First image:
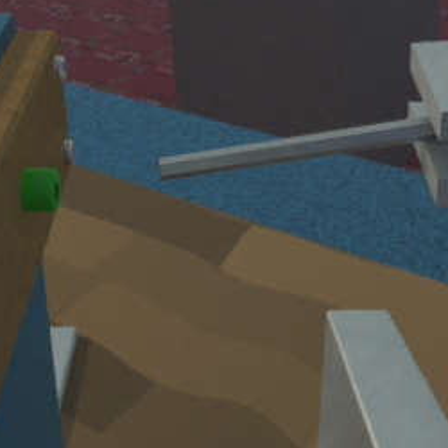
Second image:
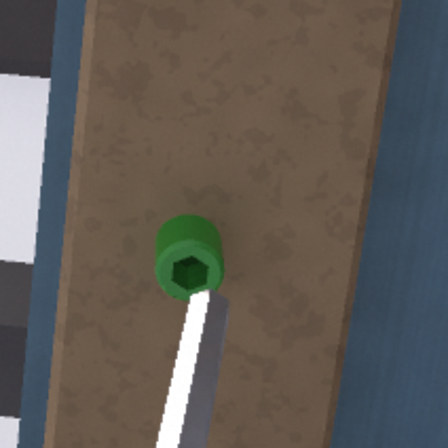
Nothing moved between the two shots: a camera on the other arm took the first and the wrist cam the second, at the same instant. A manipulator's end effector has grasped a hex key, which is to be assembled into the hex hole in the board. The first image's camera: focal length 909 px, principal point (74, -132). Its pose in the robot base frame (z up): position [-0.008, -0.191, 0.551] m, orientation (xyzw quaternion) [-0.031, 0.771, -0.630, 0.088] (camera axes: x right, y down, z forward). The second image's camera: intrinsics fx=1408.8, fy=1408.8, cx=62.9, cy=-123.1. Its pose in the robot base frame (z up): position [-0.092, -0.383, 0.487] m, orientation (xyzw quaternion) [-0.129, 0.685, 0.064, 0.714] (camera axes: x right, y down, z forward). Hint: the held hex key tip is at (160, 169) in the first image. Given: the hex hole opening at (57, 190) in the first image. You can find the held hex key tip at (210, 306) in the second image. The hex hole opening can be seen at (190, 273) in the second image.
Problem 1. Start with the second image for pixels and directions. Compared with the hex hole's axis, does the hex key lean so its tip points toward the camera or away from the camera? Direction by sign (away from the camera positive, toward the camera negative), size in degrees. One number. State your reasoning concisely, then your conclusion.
Tip at (210, 306)
10 mm back along its center line: (195, 380)
If it were straight, that would be at (217, 384)
The difference has a component of 4.0 px toward the camera
At about 12.08 px/mm, that's 4.0 / 12.08 = 0.3 mm
Its rear end leans asin(0.3 / 10) = 2° that way, so its tip points away from the camera
Answer: +2
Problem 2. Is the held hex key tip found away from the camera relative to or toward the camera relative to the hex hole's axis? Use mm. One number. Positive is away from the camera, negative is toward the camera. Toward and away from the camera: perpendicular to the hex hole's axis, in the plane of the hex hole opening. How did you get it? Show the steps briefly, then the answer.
The second image: tip at (210, 306), hex hole at (190, 273)
The first image: tip at (160, 169), hex hole at (57, 190)
Let g be the gap along the axis, d the offset away from the second image's camera, and s the offset to the right in the second image
s ≈ 1.5 mm
In the second image it looks 2.6 mm out along the axis: 0.52 g + 0.86 d - 0.01 s = 2.6
In the first image it looks 16.3 mm out along the axis: 0.98 g - 0.15 d + 0.13 s = 16.3
Solving: g = 15.5 mm, d = -6.3 mm
Answer: -6.3
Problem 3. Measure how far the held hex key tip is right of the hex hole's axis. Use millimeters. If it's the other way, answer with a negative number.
+1.5
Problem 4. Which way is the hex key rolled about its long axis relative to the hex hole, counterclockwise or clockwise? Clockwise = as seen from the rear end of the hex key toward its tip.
Counterclockwise
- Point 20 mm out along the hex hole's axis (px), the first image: (187, 189)
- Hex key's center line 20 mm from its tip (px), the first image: (287, 149)
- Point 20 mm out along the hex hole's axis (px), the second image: (198, 413)
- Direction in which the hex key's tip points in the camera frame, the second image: [0.21, -0.24, 0.95]
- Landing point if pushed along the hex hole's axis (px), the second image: (202, 209)
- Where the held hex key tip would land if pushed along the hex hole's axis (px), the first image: (64, 170)
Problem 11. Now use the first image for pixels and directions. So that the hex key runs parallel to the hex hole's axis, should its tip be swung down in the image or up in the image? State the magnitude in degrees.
8° up
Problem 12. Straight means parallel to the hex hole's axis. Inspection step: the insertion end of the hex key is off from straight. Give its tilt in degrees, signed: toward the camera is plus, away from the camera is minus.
-4°
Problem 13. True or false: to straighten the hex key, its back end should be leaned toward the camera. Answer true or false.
false
